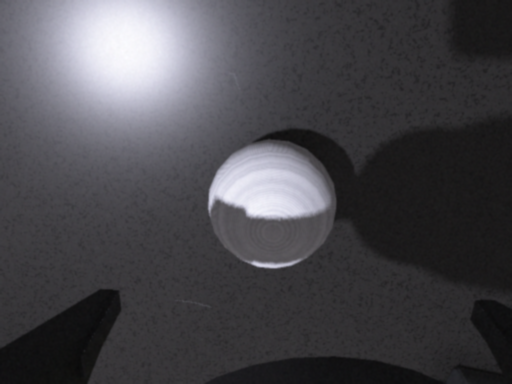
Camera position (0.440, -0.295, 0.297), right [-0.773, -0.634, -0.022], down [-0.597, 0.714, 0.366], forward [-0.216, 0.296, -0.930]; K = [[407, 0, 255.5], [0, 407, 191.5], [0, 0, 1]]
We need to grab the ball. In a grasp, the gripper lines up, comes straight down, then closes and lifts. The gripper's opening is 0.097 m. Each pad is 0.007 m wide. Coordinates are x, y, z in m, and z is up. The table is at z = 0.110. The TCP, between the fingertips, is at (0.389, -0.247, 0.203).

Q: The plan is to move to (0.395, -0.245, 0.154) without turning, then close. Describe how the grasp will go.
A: It slips out of the fingers as they lift.

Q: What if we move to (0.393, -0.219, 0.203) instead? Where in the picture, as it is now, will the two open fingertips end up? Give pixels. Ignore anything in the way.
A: (60, 350) and (388, 360)

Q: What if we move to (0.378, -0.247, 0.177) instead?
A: (173, 270) and (457, 278)

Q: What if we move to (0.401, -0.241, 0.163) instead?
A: (120, 226) and (386, 233)

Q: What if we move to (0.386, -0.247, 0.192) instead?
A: (142, 282) and (461, 291)

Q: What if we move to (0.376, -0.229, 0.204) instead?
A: (125, 363) and (455, 373)
